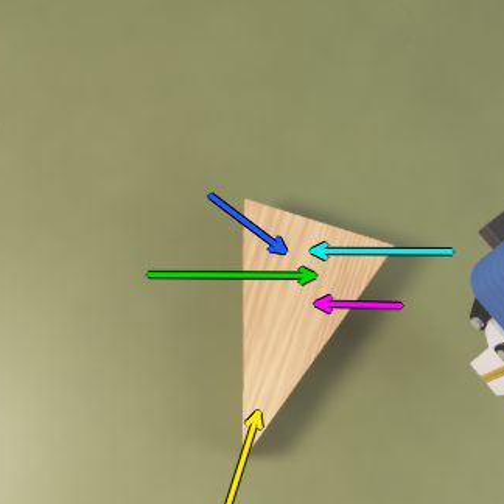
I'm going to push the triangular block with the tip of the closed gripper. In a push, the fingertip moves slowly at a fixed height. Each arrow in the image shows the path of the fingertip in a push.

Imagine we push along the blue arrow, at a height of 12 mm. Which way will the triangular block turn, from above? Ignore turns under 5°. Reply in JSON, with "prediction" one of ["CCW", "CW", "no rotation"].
{"prediction": "CW"}
